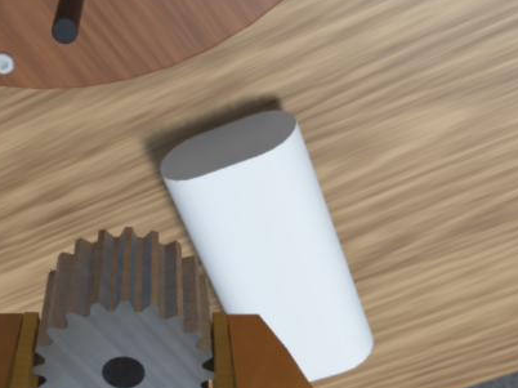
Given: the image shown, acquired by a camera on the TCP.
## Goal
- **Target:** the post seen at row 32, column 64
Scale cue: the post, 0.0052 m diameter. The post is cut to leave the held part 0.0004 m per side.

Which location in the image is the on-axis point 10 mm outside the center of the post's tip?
(59, 52)

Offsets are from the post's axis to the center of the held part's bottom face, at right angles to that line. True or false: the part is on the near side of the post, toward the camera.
False

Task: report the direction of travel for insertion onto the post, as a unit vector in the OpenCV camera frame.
[0.03, -0.60, 0.80]

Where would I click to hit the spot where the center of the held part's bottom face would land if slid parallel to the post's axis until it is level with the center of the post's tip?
(136, 113)

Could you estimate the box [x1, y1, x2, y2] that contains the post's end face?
[51, 19, 77, 44]

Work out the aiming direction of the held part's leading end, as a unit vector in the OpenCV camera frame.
[0.03, -0.60, 0.80]

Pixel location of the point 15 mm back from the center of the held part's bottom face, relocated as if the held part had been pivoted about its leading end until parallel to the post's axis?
(124, 361)

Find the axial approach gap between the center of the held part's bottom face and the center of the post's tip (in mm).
61 mm

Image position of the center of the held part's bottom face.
(127, 295)

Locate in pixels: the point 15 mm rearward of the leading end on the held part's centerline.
(124, 361)

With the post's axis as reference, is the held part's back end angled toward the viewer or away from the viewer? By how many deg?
0°

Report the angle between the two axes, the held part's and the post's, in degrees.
0°
